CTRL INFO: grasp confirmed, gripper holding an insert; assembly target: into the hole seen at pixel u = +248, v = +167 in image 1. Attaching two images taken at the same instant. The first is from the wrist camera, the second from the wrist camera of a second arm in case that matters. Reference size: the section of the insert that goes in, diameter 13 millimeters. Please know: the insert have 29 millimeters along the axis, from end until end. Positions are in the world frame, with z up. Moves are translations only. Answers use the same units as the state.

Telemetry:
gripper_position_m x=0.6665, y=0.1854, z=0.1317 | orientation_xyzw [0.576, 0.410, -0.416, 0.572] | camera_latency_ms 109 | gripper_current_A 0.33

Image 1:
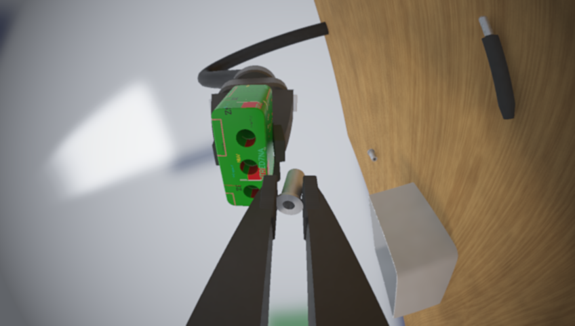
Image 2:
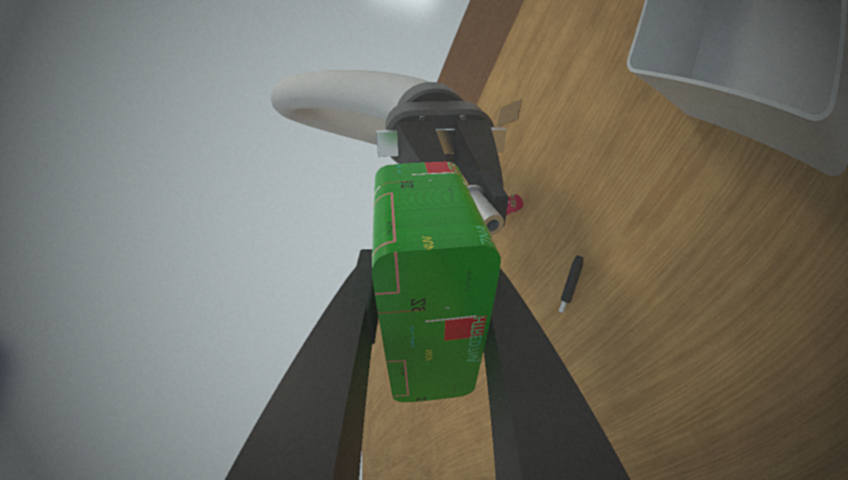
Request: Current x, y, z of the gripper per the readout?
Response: x=0.6665, y=0.1854, z=0.1317
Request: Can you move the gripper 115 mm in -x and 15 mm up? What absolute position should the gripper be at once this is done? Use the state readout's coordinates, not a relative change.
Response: x=0.5515, y=0.1854, z=0.1467
